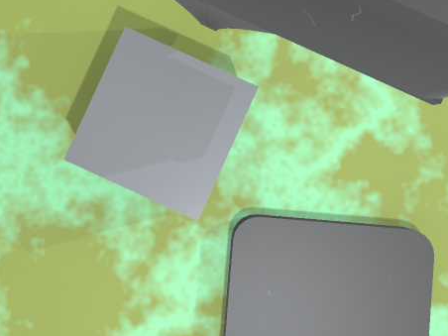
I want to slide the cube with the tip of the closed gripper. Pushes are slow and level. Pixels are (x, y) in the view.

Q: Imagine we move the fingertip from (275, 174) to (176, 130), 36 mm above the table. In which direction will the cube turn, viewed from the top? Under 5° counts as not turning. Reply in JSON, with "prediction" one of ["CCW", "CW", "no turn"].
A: {"prediction": "no turn"}
